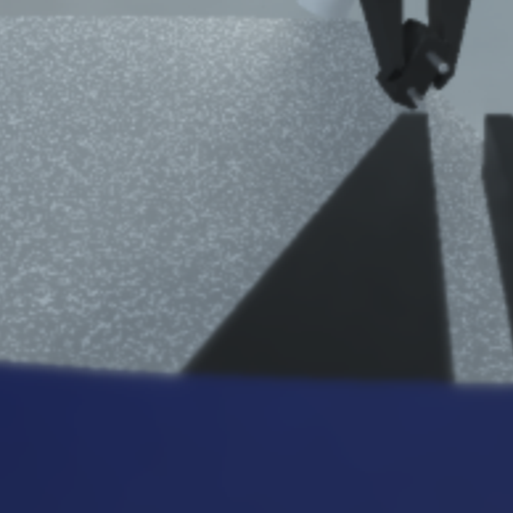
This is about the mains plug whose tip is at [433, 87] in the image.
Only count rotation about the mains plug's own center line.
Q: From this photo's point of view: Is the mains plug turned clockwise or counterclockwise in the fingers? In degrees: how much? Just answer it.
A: 14 degrees clockwise

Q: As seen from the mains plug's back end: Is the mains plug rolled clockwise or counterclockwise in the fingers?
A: counterclockwise
